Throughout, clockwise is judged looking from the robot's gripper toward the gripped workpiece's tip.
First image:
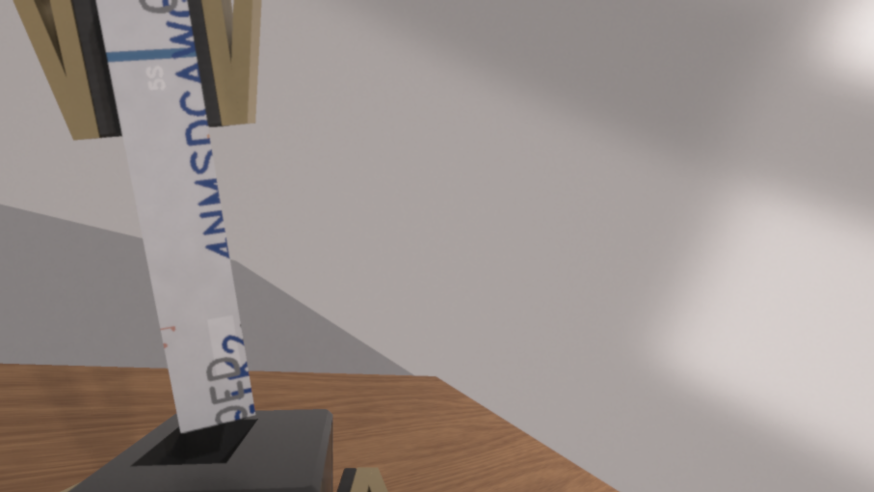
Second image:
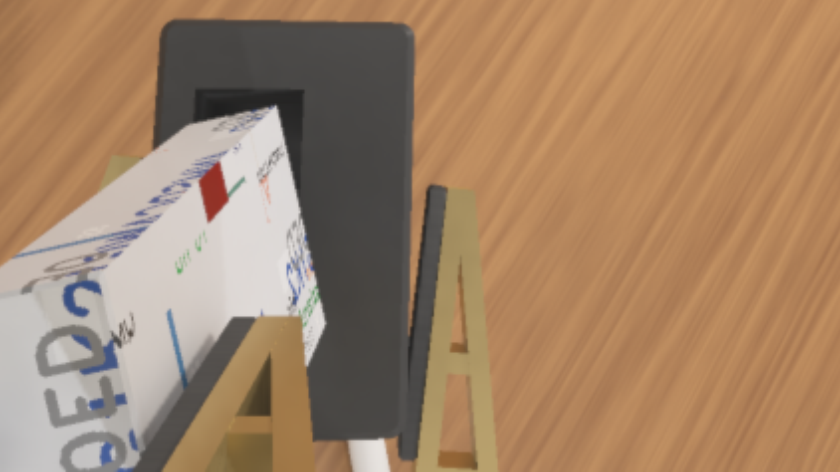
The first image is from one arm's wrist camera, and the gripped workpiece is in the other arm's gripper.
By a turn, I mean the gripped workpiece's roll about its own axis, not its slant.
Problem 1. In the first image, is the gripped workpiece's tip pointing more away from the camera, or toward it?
away

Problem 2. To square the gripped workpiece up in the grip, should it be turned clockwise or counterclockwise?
clockwise
